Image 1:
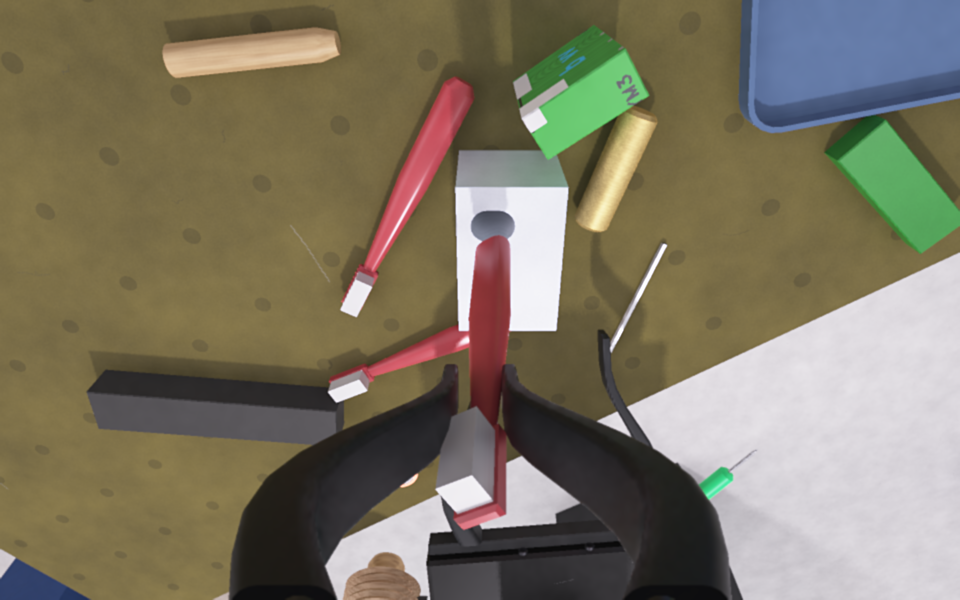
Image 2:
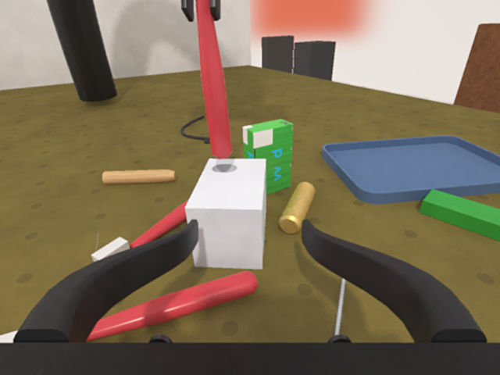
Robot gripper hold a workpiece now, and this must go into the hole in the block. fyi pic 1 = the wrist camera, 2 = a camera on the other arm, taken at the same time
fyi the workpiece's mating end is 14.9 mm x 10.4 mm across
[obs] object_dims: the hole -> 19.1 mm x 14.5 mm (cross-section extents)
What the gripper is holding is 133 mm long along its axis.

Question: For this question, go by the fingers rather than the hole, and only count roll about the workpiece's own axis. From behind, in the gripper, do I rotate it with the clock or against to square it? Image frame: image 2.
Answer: with
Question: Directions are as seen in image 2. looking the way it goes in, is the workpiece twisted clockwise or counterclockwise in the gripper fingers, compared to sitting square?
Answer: counterclockwise
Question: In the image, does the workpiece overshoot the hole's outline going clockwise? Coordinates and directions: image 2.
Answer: No.
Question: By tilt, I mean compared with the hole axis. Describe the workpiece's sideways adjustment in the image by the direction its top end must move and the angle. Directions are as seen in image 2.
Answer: Right, 2.3°
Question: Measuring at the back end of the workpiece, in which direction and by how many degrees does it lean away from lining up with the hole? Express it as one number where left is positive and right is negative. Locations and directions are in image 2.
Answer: +2.3°
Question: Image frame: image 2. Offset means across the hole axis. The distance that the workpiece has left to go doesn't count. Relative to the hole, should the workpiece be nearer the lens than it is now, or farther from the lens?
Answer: Farther
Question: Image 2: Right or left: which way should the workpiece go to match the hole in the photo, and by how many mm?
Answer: Right, 0.7 mm
